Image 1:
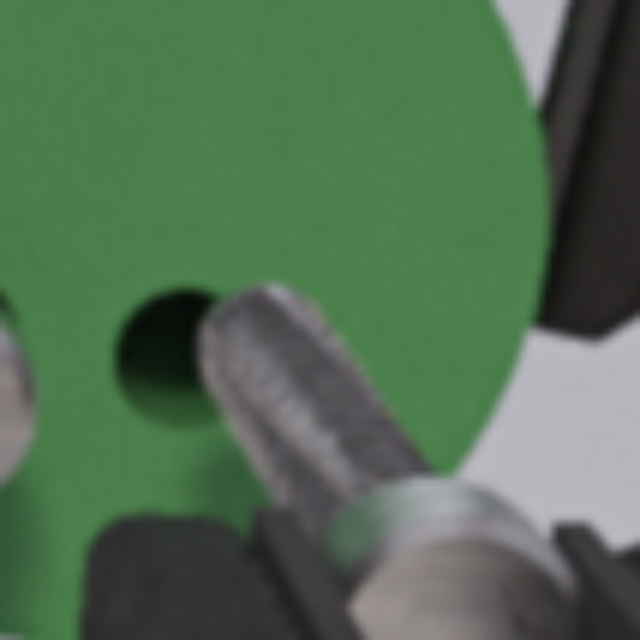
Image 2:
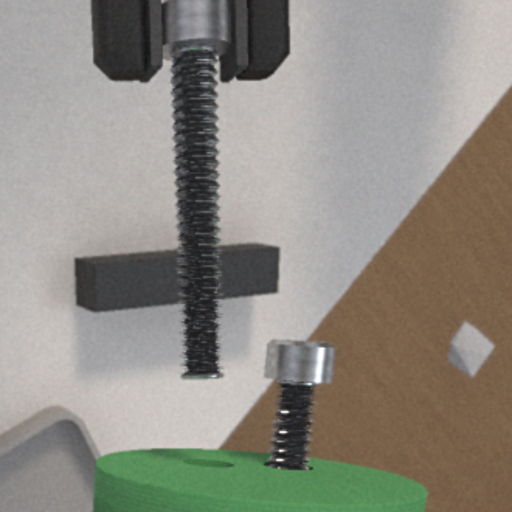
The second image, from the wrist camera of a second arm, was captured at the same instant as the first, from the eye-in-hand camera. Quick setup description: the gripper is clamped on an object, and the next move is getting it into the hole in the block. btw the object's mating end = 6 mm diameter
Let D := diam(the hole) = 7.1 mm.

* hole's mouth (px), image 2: (208, 463)
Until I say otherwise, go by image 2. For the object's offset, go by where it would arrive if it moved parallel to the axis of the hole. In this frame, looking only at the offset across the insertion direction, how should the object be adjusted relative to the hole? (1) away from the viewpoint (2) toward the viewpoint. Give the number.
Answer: 1
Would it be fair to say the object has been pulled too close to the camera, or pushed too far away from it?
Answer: pulled
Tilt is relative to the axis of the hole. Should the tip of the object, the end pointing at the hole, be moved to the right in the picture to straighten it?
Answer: No
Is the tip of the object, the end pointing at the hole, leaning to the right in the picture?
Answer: Yes
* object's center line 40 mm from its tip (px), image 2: (193, 48)
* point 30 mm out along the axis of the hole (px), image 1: (201, 490)
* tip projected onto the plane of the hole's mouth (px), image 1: (251, 303)
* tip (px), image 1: (261, 345)
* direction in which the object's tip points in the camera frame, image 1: [-0.02, -0.28, 0.96]
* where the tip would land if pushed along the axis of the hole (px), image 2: (194, 466)
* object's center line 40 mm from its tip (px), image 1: (429, 607)
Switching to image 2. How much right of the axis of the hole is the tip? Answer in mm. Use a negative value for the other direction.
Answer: -1.9
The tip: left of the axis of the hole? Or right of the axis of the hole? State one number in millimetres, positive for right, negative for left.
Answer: -1.9
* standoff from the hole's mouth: 11.6 mm
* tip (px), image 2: (202, 378)
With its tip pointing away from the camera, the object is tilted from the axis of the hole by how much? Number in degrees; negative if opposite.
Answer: -1
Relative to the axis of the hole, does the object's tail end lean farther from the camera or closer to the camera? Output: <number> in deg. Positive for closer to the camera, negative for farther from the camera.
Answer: -1
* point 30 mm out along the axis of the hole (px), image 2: (229, 235)
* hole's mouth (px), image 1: (185, 359)
